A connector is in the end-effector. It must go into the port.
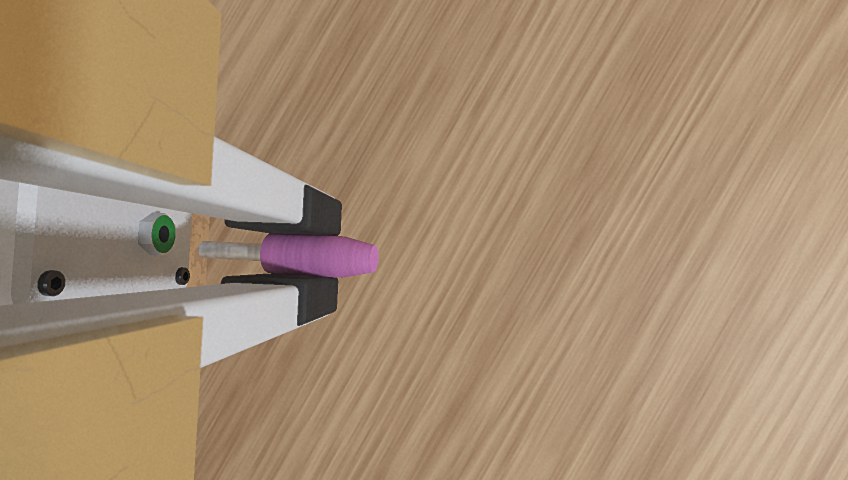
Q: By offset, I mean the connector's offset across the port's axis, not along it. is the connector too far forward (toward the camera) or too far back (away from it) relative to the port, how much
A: too far forward, 2 mm
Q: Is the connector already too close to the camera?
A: Yes
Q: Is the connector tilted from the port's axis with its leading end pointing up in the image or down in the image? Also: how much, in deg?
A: up, 1 degree
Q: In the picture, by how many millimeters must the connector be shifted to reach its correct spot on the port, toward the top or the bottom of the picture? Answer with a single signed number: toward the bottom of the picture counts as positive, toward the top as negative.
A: -3 mm
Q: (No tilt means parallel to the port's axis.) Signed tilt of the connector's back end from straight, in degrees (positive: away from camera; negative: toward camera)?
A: -8°
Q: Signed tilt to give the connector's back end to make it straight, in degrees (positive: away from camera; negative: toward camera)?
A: +8°
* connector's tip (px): (201, 249)
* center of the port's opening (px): (164, 234)
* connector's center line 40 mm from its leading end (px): (362, 258)
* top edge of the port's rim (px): (164, 225)
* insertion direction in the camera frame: [-1.00, -0.04, 0.08]
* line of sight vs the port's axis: 57 degrees
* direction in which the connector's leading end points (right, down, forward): [-0.97, -0.04, 0.22]
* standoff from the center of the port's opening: 11 mm
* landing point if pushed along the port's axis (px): (157, 247)
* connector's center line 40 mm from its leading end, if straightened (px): (369, 255)
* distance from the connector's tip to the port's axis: 4 mm
